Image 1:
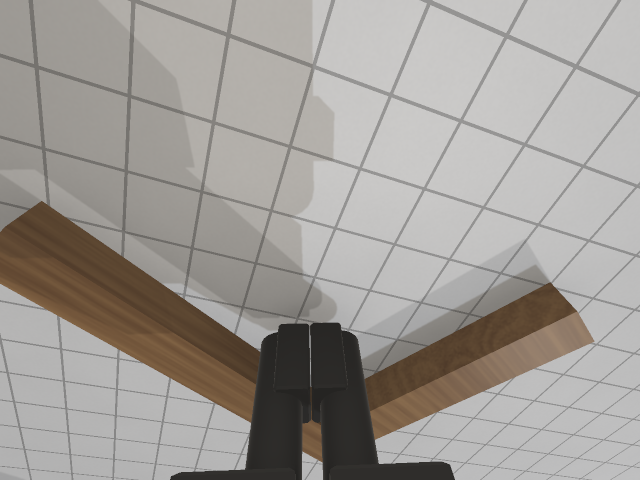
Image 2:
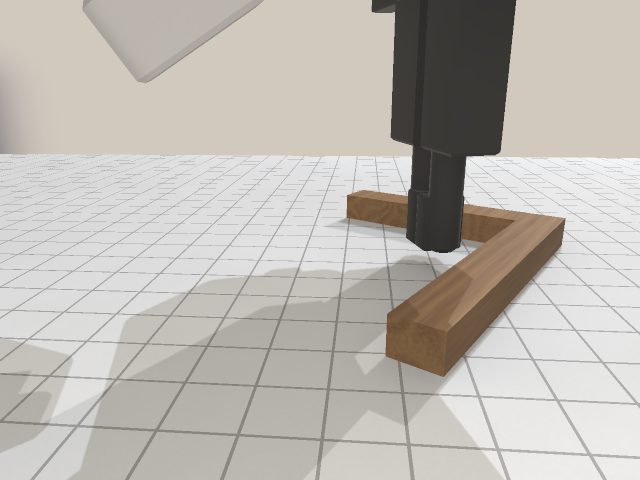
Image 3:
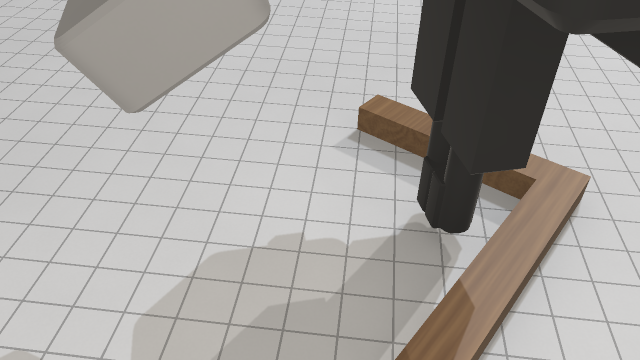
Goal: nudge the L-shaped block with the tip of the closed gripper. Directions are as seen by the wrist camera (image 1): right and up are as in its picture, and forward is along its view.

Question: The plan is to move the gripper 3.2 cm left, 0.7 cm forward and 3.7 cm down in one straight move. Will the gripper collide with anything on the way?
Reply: Yes.

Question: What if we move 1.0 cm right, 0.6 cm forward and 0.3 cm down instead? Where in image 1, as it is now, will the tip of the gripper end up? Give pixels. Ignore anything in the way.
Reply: [344, 344]

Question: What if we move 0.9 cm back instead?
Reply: [308, 351]
